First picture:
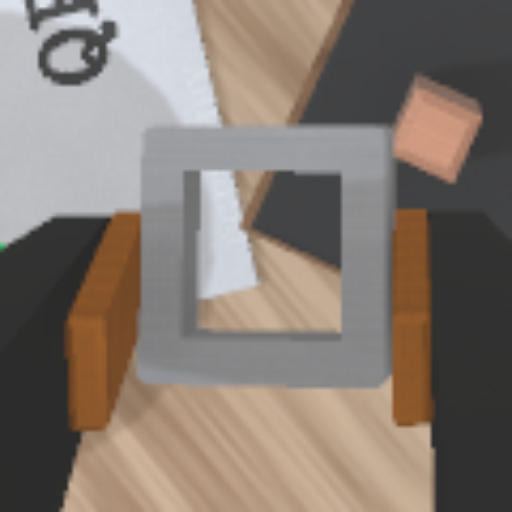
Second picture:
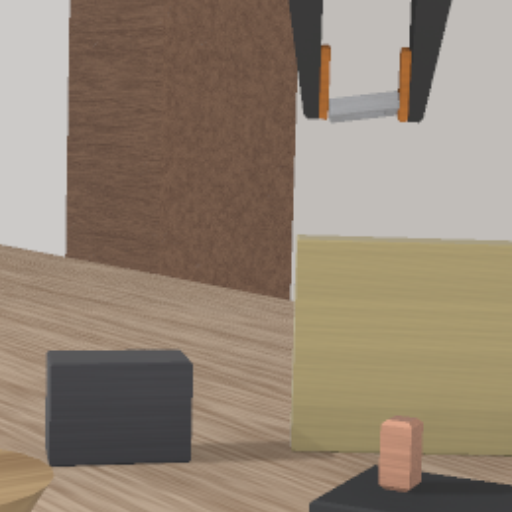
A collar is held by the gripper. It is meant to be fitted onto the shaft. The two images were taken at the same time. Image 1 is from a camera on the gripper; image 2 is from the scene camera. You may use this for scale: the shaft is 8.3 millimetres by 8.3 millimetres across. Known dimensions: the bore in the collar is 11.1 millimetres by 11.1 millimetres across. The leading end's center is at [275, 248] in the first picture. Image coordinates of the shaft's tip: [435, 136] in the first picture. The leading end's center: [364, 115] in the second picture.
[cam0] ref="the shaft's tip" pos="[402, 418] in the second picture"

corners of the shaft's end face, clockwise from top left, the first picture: [422, 102], [468, 123], [447, 170], [401, 149]
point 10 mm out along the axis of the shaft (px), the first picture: [436, 149]
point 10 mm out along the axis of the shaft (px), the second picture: [403, 379]
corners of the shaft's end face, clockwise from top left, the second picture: [387, 419], [395, 415], [417, 417], [408, 422]
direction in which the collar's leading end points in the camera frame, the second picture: [0.12, 0.99, -0.02]
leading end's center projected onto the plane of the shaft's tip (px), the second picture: [353, 415]
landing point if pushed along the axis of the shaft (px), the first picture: [328, 115]
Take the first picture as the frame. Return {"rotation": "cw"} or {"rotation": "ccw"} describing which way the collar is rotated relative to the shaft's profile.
{"rotation": "ccw"}
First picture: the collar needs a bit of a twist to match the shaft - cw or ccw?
cw
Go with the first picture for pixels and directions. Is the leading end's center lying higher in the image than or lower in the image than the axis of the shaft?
higher
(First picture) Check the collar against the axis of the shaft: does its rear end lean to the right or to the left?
left
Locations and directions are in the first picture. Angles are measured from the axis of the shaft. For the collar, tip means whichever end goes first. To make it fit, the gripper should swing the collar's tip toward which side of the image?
Left
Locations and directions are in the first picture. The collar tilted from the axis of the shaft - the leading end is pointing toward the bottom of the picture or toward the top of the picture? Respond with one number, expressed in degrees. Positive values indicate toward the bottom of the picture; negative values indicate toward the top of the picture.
5.6
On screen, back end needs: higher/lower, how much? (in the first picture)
Lower, 5.6°
